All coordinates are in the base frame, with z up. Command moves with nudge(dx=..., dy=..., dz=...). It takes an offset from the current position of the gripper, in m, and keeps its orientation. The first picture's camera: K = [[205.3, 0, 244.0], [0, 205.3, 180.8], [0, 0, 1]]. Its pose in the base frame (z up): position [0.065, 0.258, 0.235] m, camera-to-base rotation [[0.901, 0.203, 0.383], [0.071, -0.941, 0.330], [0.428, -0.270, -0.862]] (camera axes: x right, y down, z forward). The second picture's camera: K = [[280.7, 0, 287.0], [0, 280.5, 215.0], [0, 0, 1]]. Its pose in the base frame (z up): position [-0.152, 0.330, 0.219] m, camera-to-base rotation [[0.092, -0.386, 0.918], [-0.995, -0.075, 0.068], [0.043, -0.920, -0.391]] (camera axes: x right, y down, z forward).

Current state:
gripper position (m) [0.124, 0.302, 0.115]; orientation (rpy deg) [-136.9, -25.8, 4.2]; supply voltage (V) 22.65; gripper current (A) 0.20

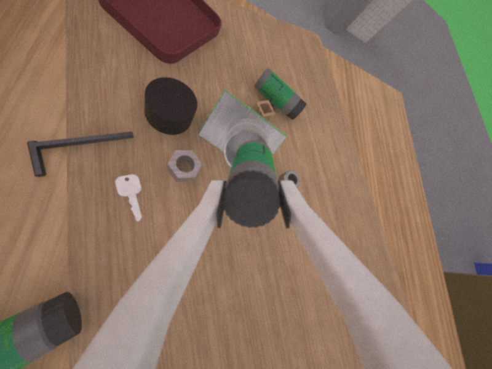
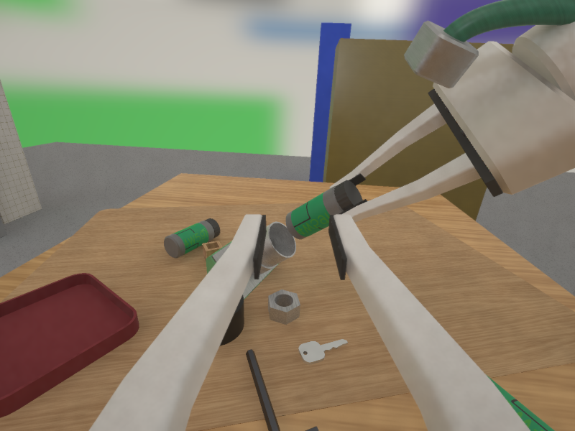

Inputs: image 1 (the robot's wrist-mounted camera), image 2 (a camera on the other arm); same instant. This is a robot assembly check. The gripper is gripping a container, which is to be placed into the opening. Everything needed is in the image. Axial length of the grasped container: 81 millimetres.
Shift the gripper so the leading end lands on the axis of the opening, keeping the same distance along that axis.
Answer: nudge(dx=-0.005, dy=-0.002, dz=-0.004)
